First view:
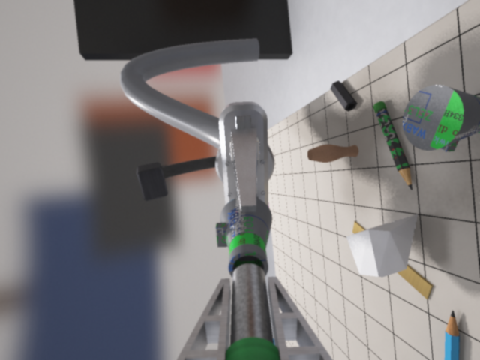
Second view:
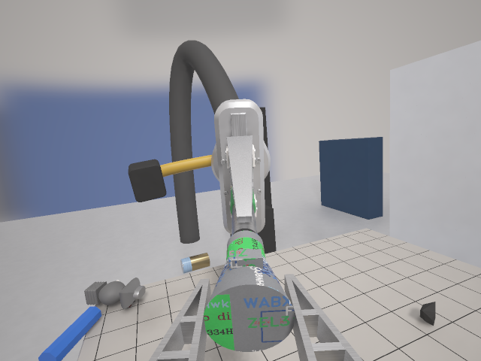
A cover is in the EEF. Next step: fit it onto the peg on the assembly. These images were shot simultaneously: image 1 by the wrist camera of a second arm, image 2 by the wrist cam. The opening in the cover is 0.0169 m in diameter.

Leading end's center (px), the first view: [248, 268]
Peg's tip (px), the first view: [248, 276]
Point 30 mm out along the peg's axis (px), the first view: [247, 241]
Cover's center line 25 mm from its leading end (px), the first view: [247, 240]
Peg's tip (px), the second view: [244, 239]
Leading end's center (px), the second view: [245, 245]
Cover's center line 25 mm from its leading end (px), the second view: [246, 275]
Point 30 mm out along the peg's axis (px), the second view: [246, 274]
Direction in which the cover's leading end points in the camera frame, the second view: [-0.02, -0.37, 0.93]
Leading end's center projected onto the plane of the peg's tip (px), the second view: [244, 239]
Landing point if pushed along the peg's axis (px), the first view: [248, 276]
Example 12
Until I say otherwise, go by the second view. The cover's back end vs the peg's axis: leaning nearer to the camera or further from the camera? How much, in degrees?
0 deg
